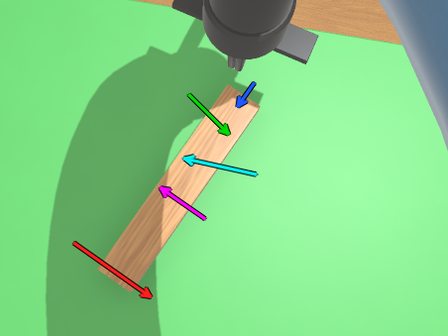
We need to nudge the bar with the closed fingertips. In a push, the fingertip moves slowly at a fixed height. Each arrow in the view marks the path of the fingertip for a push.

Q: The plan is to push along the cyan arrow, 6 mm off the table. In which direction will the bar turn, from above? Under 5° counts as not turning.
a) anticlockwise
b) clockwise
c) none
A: a
